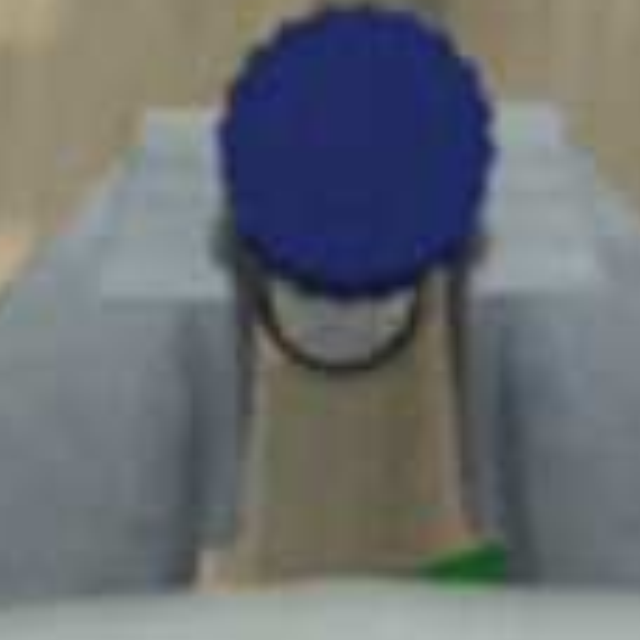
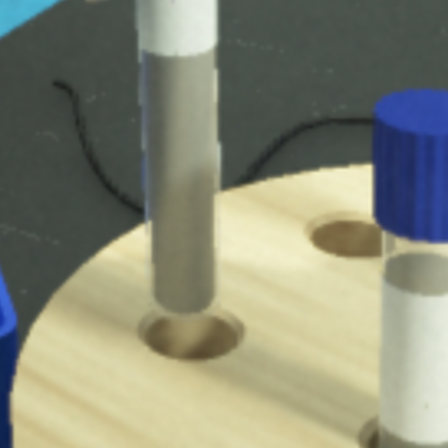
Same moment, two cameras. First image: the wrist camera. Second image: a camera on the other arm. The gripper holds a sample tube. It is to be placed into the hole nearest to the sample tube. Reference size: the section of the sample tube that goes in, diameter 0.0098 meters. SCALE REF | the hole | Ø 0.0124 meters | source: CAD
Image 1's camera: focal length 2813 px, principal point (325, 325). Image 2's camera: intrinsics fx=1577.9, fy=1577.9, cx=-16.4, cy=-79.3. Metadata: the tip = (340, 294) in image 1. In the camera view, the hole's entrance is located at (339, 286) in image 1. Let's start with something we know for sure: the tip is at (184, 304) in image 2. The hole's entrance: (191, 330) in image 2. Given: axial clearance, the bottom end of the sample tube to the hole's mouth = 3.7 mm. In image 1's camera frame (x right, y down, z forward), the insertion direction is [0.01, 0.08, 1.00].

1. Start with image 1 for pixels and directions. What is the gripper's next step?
It's lined up and straight, so push it straight in.
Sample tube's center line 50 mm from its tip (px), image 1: (349, 213)
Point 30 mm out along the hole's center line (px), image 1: (338, 242)
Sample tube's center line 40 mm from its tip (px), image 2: (176, 26)
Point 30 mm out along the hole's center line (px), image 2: (186, 126)
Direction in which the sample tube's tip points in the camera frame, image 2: [0.07, 0.95, 0.31]
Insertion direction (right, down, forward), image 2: [0.06, 0.95, 0.30]
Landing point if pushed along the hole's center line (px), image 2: (185, 328)
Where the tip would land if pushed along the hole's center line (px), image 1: (340, 298)
